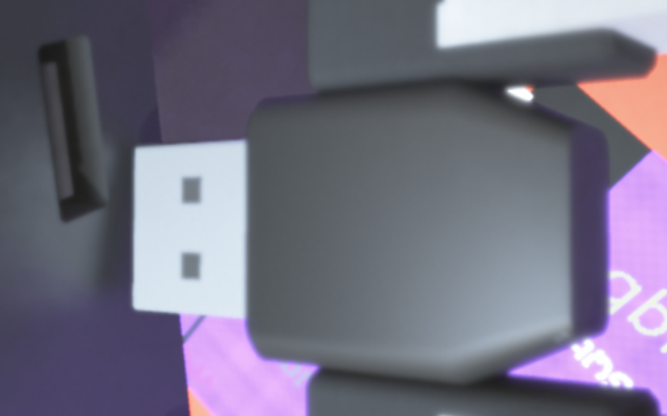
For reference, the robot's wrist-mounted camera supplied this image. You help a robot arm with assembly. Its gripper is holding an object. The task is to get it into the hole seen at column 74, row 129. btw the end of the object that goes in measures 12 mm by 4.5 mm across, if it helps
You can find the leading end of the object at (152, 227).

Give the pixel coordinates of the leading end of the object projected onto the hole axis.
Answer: (92, 130)
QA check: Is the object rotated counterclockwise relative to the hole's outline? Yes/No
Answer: No
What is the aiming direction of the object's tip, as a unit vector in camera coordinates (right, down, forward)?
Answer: [-0.75, 0.02, 0.67]
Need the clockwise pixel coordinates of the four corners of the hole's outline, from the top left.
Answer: (36, 46), (88, 33), (109, 204), (60, 225)
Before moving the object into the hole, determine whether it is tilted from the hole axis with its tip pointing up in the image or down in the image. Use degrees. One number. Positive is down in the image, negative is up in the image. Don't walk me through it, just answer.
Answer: 6
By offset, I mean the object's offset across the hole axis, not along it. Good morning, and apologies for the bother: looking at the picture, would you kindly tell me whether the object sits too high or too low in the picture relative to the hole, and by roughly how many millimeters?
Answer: Too low, by 6.5 mm
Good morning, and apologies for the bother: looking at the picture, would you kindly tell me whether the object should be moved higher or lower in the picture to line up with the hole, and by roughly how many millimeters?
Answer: Higher, by 6.5 mm
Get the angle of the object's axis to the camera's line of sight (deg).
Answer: 48°
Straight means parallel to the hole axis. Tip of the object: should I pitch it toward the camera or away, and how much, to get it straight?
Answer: Toward, 3°
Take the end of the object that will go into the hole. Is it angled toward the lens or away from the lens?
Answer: Away from the lens
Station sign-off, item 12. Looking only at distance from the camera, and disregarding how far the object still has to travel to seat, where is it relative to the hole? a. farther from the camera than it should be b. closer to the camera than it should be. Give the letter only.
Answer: a
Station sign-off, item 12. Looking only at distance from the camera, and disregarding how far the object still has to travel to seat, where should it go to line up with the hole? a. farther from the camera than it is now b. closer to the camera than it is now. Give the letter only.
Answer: b
